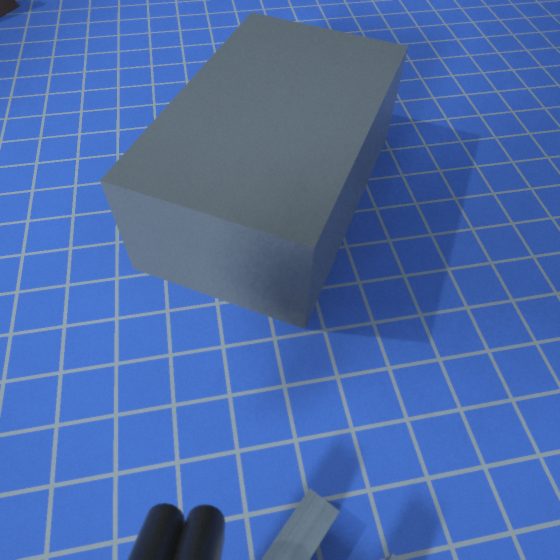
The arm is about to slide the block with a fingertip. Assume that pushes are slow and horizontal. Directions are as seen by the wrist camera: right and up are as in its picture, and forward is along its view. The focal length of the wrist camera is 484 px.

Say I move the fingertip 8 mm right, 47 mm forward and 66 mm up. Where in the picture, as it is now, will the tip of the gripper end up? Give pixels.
(242, 227)

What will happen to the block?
It slides along with almost no turn.

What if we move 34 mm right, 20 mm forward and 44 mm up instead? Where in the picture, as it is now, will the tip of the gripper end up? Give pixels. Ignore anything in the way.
(340, 305)

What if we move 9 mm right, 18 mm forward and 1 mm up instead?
(239, 483)

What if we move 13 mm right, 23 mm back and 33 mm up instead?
(243, 385)

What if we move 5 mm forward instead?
(191, 511)
